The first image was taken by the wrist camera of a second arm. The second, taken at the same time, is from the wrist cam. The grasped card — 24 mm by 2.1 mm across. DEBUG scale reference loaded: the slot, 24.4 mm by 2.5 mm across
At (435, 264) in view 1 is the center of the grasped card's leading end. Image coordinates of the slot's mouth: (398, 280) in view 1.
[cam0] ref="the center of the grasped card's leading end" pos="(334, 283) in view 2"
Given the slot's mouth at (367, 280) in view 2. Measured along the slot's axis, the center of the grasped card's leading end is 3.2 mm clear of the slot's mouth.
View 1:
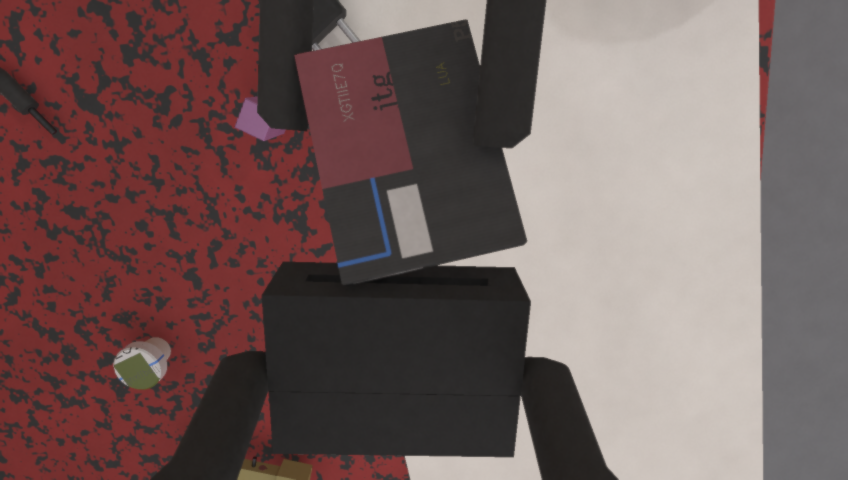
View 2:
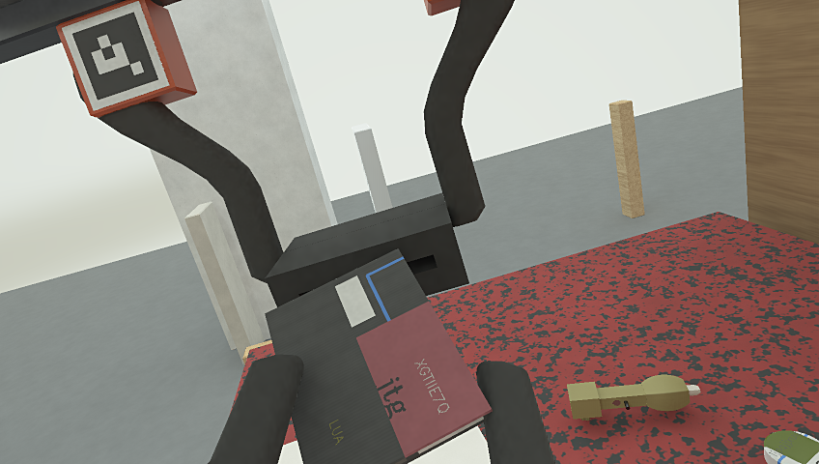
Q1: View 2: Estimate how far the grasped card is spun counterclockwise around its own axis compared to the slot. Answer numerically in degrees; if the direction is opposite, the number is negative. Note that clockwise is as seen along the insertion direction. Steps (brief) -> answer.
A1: Across its leading end, its midline runs from (267, 316) to (399, 251)
Matched to the slot, that would run from (265, 314) to (400, 253)
So it's rolled about 3° counterclockwise
Answer: 3

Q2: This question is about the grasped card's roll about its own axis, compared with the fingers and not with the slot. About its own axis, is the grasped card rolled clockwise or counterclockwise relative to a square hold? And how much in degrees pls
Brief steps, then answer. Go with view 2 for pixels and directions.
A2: Across its leading end, its midline runs from (267, 316) to (399, 251)
Square in the fingers, that would run from (260, 302) to (401, 266)
So it's rolled about 17° counterclockwise
Answer: 17° counterclockwise

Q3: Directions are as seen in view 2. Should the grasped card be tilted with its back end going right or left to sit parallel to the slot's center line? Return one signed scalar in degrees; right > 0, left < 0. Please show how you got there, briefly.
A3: Leading end at (334, 283)
30 mm back along its center line: (401, 445)
If it were straight, that would be at (296, 387)
The difference has a component of 120.1 px right
At about 8.52 px/mm, that's 120.1 / 8.52 = 14.1 mm
Its back end leans asin(14.1 / 30) = 28° that way, so its leading end points left
Answer: -28

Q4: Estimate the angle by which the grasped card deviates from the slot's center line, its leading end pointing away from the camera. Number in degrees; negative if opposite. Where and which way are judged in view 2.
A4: -17

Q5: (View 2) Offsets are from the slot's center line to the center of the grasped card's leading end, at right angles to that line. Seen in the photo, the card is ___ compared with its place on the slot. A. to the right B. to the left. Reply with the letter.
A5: B

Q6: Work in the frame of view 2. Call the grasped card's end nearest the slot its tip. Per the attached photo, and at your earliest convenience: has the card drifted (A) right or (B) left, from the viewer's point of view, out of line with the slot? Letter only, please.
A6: B

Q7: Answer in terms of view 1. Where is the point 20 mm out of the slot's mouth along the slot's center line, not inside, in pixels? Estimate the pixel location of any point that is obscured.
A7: (401, 128)

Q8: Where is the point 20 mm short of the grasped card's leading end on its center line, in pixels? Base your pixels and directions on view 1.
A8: (401, 120)

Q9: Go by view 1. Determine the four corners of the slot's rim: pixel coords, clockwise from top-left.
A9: (308, 274), (488, 278), (490, 286), (304, 281)

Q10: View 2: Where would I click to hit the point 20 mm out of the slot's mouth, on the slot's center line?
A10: (356, 336)

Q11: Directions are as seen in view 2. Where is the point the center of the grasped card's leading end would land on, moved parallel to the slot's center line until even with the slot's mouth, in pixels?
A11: (336, 276)

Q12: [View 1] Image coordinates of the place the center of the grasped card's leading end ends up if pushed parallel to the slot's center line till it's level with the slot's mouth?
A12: (434, 288)

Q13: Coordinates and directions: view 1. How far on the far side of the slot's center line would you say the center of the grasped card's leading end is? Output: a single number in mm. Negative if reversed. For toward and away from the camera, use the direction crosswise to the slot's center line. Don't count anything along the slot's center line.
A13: -2.3

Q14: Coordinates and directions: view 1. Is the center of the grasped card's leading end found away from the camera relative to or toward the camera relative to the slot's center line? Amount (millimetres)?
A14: 2.3 mm toward

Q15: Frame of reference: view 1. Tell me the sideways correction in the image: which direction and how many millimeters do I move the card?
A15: Left, 4.8 mm
